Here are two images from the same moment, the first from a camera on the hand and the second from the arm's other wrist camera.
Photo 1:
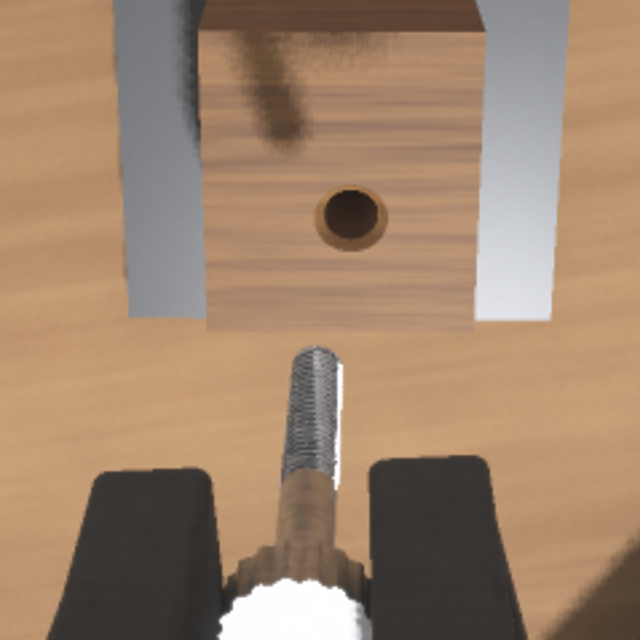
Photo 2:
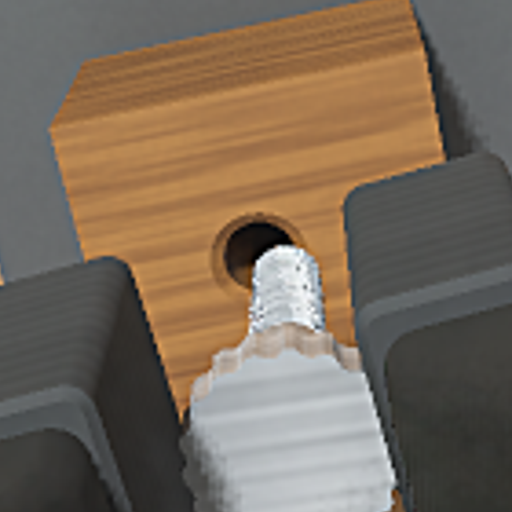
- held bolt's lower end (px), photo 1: [317, 365]
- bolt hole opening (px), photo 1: [351, 218]
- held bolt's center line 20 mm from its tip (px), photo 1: [307, 505]
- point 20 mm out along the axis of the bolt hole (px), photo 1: [352, 309]
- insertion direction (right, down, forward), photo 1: [0.01, -0.32, 0.95]
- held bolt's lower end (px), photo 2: [286, 278]
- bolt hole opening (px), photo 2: [259, 260]
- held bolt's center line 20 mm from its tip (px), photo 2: [289, 368]
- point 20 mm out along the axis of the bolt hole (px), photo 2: [254, 346]
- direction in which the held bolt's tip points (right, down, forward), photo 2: [-0.01, -0.35, 0.94]
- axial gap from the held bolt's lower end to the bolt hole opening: 22 mm
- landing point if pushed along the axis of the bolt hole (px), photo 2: [287, 192]
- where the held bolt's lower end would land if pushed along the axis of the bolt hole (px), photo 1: [319, 260]

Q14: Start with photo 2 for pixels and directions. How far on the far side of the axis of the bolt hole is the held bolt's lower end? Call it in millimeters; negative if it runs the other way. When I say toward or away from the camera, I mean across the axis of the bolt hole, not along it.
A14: -6

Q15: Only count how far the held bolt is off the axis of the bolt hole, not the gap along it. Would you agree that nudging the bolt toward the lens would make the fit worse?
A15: Yes

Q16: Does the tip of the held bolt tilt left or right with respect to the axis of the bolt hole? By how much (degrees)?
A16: left, 1°

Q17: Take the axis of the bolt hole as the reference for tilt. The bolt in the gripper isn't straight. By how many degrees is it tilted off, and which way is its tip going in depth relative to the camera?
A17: 3°, tip away from the camera

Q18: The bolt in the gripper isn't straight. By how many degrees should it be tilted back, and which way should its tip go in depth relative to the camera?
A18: 3°, tip toward the camera

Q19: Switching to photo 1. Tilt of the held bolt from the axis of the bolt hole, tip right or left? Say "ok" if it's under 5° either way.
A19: ok

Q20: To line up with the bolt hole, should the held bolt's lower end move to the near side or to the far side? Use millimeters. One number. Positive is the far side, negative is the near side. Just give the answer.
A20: -5

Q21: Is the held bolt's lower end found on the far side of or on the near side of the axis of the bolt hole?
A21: far side
